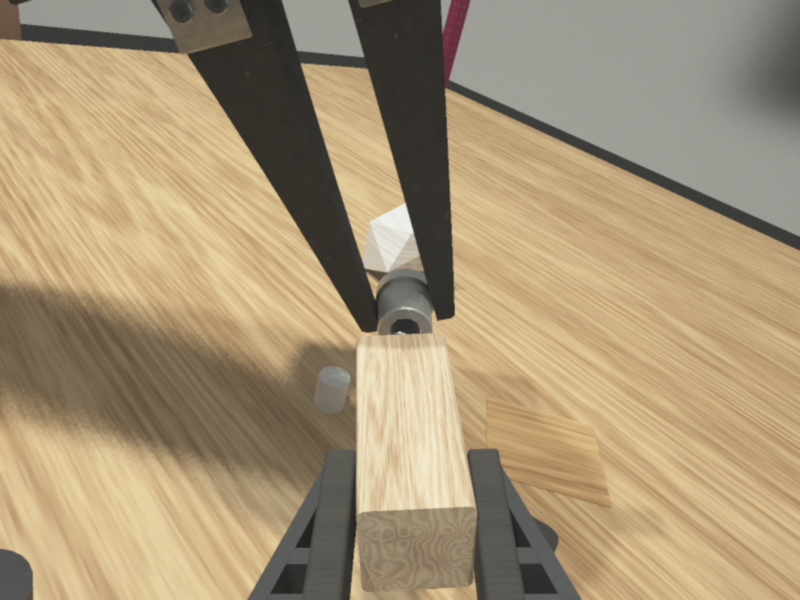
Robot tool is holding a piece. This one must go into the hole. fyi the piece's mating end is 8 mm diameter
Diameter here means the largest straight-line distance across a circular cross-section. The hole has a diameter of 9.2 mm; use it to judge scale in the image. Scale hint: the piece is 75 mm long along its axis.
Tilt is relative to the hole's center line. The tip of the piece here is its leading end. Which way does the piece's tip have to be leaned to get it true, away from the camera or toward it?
Toward
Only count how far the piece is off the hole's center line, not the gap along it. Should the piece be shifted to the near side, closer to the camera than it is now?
Yes
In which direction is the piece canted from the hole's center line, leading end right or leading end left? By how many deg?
Left, 3°
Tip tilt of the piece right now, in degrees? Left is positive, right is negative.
+3°
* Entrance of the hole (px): [405, 331]
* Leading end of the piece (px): [399, 342]
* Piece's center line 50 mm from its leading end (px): [409, 458]
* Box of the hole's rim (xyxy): [390, 319, 419, 343]
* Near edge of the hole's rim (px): [405, 319]
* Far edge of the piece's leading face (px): [399, 353]
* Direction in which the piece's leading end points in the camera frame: [-0.05, -0.46, 0.89]
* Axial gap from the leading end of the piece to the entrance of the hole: 0.0050 m
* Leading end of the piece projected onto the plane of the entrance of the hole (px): [399, 333]
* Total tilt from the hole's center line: 5°
